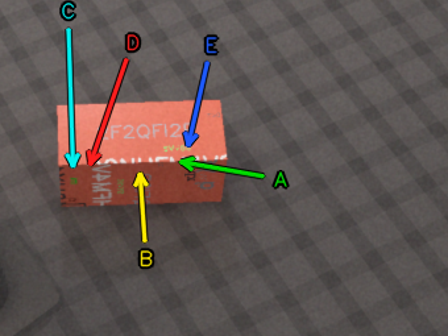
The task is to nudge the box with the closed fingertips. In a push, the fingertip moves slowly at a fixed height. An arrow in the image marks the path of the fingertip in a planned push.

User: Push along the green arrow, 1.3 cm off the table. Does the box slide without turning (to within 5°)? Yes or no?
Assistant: Yes
